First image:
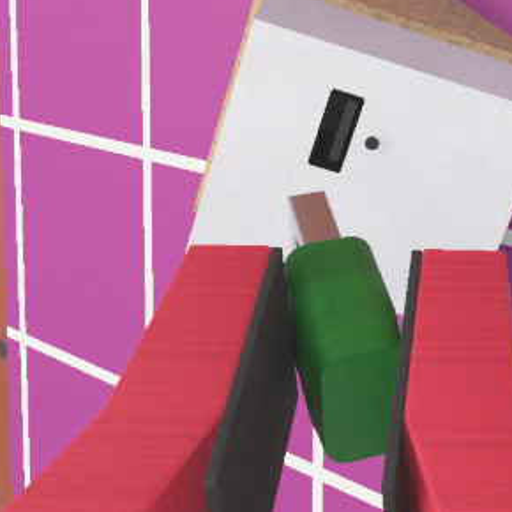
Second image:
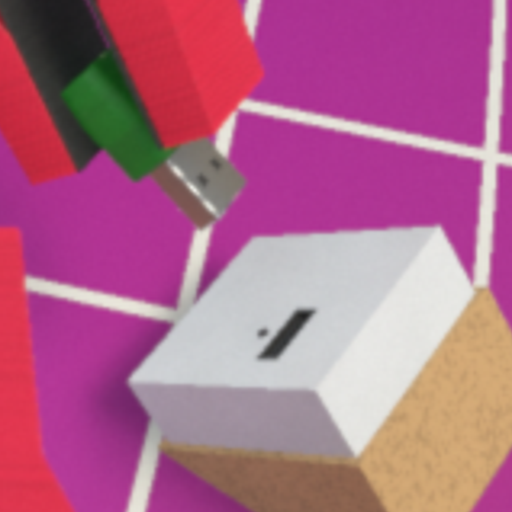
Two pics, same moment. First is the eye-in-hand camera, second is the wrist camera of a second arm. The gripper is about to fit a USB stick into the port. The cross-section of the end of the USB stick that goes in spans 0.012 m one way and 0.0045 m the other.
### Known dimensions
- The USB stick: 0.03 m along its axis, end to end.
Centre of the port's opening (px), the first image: [336, 131]
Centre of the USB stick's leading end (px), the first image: [308, 233]
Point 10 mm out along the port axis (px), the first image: [328, 164]
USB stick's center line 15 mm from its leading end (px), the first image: [335, 313]
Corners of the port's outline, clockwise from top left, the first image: [331, 87], [365, 98], [339, 173], [306, 163]
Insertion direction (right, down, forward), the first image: [-0.03, -0.41, 0.91]
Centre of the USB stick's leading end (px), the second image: [224, 206]
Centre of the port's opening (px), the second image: [287, 334]
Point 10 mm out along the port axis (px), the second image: [257, 285]
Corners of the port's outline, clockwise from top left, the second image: [296, 308], [318, 308], [276, 360], [254, 359]
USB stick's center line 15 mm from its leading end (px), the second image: [158, 134]
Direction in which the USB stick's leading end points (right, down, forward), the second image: [0.67, 0.74, -0.03]
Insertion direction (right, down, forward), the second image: [0.52, 0.82, 0.24]
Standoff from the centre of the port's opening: 24 mm
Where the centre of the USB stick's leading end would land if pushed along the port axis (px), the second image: [295, 324]
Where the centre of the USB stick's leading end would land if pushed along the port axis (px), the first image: [329, 145]
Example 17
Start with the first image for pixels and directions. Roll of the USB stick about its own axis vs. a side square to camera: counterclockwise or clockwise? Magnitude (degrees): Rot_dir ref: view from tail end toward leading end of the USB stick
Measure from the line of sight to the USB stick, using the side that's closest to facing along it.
11.3° clockwise
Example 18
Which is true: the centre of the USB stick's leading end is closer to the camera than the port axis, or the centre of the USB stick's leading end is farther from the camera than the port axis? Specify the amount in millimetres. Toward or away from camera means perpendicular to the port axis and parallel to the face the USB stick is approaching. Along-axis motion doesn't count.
2 mm farther
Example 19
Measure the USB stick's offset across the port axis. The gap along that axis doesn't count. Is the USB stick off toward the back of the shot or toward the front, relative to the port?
Toward the back
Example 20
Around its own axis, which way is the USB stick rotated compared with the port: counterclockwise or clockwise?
Counterclockwise
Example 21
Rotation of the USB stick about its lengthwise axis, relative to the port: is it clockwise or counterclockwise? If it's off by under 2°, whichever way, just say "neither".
Counterclockwise
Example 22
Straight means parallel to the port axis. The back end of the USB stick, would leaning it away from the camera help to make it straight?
No
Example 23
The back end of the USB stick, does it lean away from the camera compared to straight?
Yes
